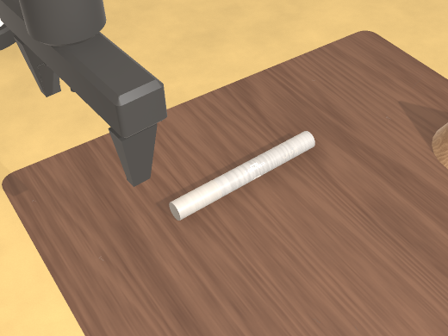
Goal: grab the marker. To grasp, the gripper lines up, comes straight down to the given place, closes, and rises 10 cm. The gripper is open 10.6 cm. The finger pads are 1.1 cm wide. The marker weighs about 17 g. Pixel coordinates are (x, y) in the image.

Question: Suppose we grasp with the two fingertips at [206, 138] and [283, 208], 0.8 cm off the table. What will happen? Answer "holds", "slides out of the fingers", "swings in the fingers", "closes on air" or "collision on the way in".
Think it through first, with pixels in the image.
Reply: Way in: clear.
The fingers overlap it by 0.8 cm from their tips.
Width at the pads: 1.5 cm
Once gripped, the pads press on it about 5° from head-on.
Weight: about 17 g
Center of mass: [245, 173], 0.0 cm horizontally from the middle of where it's gripped
The pads can hold that.
Answer: holds
